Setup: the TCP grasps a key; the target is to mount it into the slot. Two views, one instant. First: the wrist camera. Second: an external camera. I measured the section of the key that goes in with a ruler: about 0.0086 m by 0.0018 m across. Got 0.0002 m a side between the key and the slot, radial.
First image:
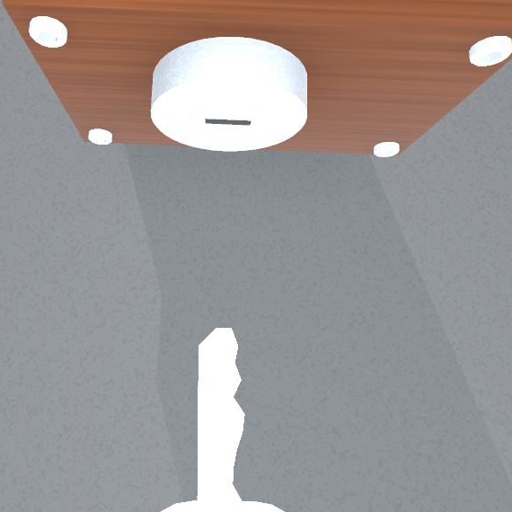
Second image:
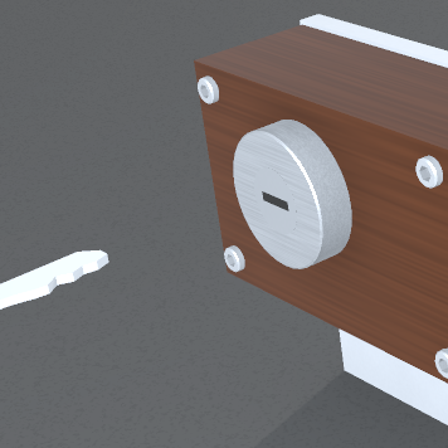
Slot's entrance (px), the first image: x=227, y=121
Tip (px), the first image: x=223, y=328
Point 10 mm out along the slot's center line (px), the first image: x=226, y=170
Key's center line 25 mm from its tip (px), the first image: x=223, y=485
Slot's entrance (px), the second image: x=275, y=201
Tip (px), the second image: x=104, y=256
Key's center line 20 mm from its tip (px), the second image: x=9, y=296
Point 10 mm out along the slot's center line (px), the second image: x=235, y=217
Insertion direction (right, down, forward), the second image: [0.72, -0.33, 0.61]
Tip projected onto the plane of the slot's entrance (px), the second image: x=274, y=187
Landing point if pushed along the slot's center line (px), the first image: x=230, y=114
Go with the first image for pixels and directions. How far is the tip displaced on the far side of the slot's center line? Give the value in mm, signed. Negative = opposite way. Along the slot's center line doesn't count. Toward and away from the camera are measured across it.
-3
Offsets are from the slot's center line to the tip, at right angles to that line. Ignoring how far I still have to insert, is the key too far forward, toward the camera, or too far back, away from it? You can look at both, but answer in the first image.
It's too far forward.
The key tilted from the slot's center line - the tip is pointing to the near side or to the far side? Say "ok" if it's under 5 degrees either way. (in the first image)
ok
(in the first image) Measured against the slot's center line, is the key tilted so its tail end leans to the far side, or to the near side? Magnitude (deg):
0 degrees
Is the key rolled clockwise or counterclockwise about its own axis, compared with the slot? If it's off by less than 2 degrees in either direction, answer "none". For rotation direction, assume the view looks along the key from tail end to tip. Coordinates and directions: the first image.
none
